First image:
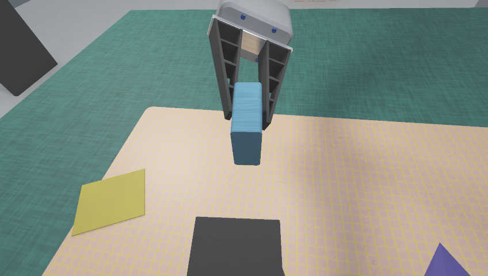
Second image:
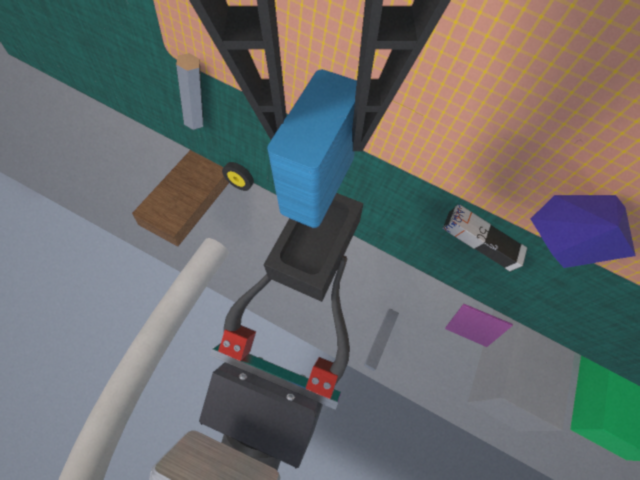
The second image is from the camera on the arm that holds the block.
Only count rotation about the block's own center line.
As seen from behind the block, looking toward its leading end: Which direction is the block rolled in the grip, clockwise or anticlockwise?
Clockwise
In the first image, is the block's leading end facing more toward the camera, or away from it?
Toward
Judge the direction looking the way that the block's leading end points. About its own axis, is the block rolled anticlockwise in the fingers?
No
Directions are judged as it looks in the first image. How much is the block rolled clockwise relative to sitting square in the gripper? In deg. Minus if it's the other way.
-24.6
